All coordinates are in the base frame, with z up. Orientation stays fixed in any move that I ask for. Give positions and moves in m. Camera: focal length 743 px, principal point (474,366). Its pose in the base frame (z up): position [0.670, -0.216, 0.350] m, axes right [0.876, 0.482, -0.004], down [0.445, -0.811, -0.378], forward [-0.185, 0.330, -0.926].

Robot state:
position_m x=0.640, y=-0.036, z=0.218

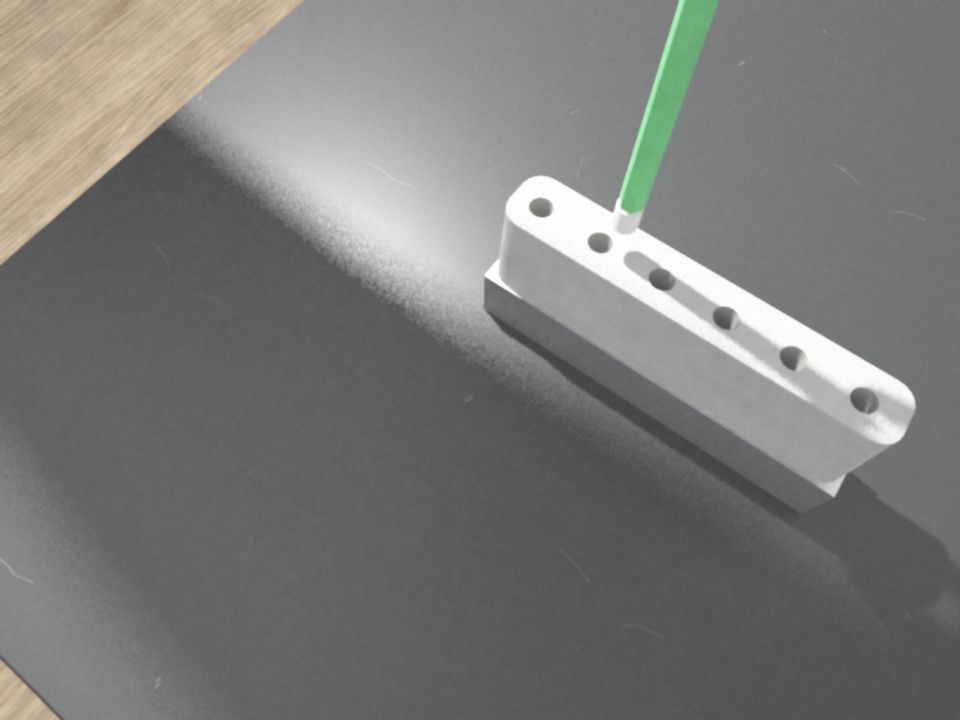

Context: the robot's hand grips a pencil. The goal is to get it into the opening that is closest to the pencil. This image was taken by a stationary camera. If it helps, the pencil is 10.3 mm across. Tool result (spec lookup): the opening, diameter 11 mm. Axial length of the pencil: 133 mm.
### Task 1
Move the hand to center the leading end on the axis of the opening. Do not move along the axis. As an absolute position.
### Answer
x=0.634, y=-0.037, z=0.218
